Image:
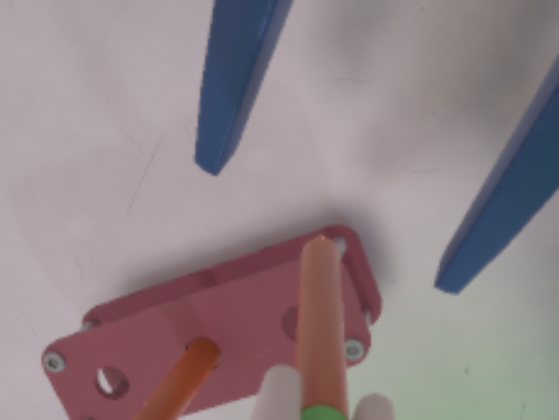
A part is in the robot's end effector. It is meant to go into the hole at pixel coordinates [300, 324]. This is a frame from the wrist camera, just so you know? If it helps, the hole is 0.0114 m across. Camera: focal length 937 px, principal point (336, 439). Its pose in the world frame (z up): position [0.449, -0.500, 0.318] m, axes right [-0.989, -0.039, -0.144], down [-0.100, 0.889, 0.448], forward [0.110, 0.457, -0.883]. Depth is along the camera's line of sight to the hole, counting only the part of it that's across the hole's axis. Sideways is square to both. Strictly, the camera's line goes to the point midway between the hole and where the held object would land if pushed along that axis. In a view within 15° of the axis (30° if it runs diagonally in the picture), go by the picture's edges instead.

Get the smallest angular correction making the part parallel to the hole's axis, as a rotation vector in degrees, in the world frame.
[0, 9, 0]
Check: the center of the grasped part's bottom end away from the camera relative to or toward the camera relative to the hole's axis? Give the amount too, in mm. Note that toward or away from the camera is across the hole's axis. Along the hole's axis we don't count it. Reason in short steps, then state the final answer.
Leading end at (320, 235), hole at (300, 324)
Gap along the axis ≈ 6.7 mm
Pushed straight in, it lands at (324, 229)
Its miss has a component of 94.0 px toward the camera
Scale that way ≈ 3.34 px/mm
Offset = 94.0 / 3.34 = 28.1 mm
Answer: Toward, 28.1 mm
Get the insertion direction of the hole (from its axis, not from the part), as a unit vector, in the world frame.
[0.00, 0.00, -1.00]
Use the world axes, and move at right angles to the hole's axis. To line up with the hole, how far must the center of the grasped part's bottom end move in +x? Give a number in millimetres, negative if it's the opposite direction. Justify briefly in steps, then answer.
Move right ≈ 7.2 mm, along [-0.89, 0.45, 0.00]
Move away from the camera ≈ 28.1 mm, along [0.45, 0.89, 0.00]
x: 7.2 × -0.89 + 28.1 × 0.45 = 6.2 mm
Answer: 6.2
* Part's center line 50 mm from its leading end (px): (320, 294)
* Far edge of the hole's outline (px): (291, 339)
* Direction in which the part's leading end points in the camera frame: [-0.01, -0.46, 0.89]
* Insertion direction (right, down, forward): [0.14, -0.45, 0.88]
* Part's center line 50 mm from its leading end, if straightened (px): (285, 292)
